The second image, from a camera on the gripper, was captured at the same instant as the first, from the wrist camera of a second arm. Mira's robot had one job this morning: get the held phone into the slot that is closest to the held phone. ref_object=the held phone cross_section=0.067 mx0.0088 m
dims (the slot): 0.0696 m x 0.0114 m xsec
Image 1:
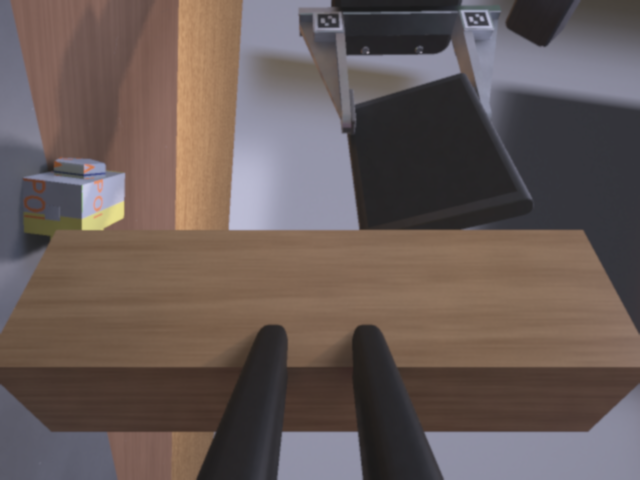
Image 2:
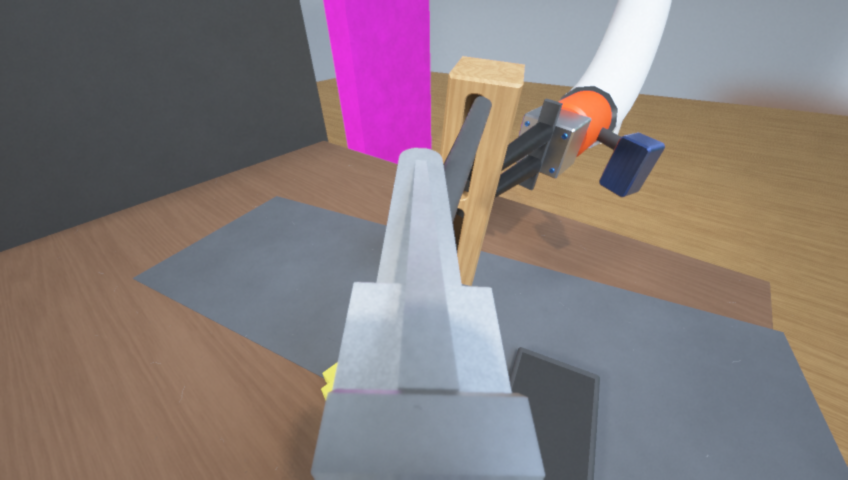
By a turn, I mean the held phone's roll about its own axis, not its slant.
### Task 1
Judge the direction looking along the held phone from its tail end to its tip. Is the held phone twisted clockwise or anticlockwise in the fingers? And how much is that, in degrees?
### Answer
Clockwise, 18°
